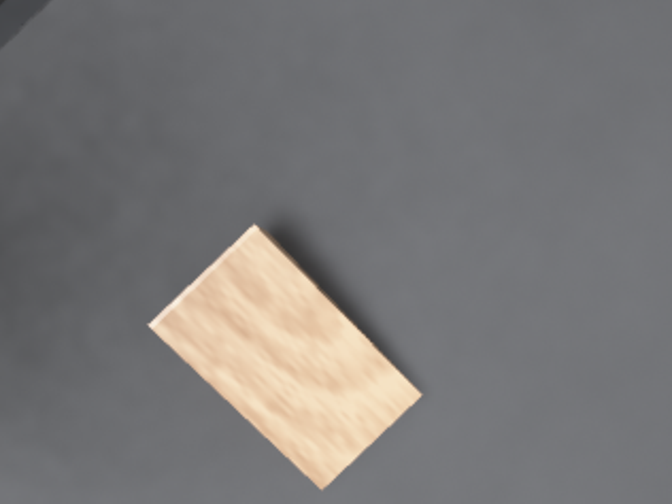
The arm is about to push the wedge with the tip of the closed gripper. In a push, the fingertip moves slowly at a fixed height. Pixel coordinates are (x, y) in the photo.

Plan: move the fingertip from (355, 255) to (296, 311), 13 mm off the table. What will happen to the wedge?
It slides along with almost no turn.
